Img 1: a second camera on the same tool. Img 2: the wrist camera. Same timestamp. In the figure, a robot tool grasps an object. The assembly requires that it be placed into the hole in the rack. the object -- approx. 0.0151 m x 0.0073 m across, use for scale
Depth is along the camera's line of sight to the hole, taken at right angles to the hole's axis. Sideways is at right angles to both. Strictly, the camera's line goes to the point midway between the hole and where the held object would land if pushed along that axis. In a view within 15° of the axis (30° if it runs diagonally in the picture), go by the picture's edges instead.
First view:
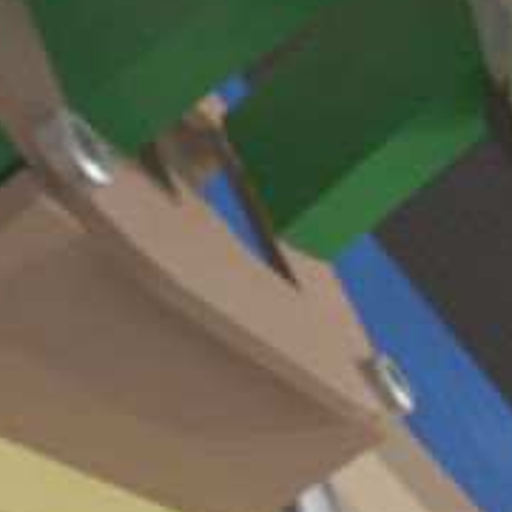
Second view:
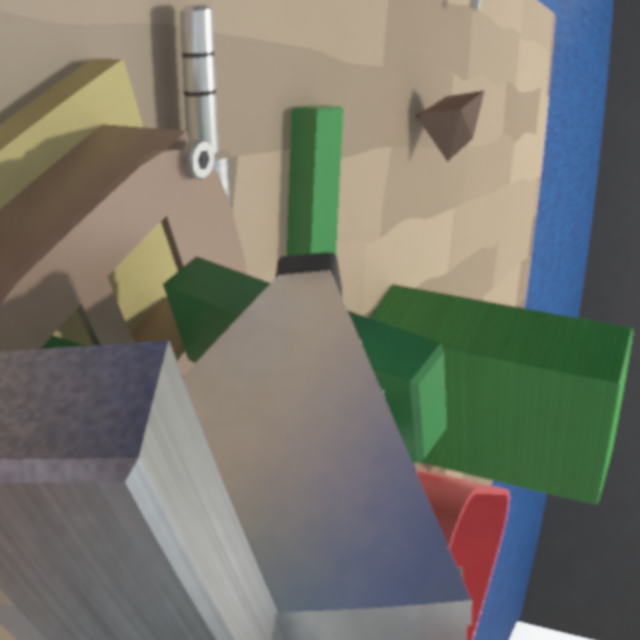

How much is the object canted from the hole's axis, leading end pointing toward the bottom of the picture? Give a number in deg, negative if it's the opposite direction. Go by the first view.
6
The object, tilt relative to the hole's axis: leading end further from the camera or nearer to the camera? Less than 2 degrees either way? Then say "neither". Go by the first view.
further
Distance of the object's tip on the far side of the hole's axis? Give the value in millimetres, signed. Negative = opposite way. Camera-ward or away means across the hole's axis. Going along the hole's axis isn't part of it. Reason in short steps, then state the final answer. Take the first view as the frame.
The first view: leading end at [267, 194], hole at [218, 171]
The second view: leading end at [188, 307], hole at [160, 304]
Let g be the gap along the axis, d the offset away from the first view's camera, and s the offset downward in the first view
s ≈ 4.2 mm
In the first view it looks 2.3 mm out along the axis: 0.98 g + 0.2 d = 2.3
In the second view it looks -0.5 mm across the axis (down is positive): -1.0 d + 0.02 s = -0.5
Solving: g = 2.2 mm, d = 0.6 mm
Answer: 0.6
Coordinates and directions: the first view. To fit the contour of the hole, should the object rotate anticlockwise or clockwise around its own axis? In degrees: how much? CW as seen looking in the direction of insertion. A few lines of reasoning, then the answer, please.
Across its leading end, its midline runs from [241, 142] to [294, 249]
Matched to the hole, that would run from [240, 141] to [296, 250]
So it's rolled about 2° clockwise
Answer: anticlockwise, 2 degrees
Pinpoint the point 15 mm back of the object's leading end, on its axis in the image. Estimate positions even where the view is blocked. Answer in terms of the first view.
[394, 82]
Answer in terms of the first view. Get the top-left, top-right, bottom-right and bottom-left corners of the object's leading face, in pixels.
[221, 130], [261, 154], [315, 260], [273, 238]
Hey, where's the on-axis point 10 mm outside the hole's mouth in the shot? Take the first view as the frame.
[310, 104]
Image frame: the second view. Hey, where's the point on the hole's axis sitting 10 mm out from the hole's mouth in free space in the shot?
[215, 317]
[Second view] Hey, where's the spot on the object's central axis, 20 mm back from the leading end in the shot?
[292, 351]
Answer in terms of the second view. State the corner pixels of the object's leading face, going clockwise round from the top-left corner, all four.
[163, 283], [190, 261], [211, 330], [186, 352]
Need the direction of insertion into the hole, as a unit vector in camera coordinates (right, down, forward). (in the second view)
[-0.90, -0.16, 0.40]
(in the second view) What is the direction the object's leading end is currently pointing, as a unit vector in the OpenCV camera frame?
[-0.82, -0.26, 0.50]
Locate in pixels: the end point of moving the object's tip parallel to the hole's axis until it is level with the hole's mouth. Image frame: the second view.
[176, 305]
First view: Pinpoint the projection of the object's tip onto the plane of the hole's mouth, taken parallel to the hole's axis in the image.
[247, 208]
